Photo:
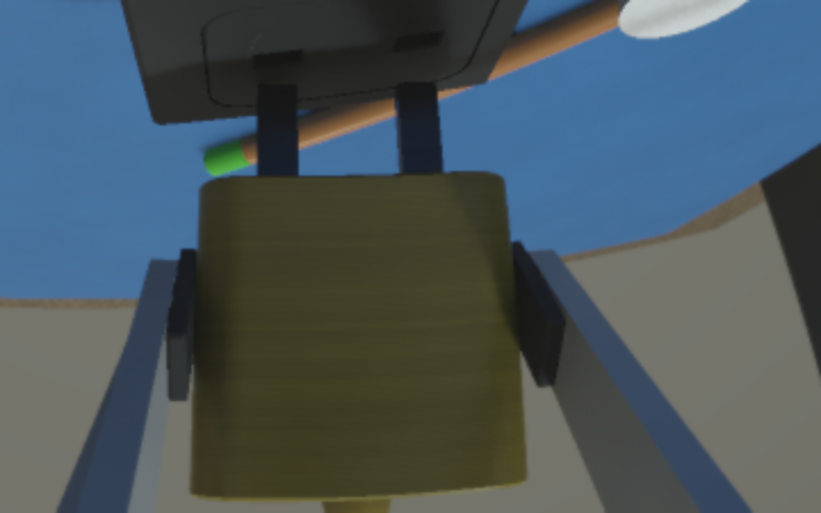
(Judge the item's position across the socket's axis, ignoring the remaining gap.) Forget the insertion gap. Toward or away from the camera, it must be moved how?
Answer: Toward the camera

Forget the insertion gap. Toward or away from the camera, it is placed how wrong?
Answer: Too far away from the camera

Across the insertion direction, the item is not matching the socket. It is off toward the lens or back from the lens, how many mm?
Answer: Back from the lens, 7 mm.

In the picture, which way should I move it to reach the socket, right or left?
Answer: right

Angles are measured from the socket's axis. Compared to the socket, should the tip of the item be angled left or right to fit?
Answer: Left.
